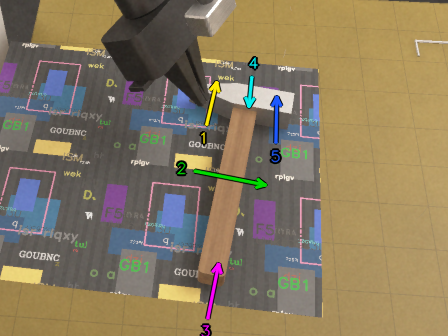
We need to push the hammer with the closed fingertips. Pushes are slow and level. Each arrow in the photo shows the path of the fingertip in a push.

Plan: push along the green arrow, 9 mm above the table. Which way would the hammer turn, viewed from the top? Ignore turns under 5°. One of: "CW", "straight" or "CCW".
CCW

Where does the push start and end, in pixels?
From [195, 171] to [265, 184]
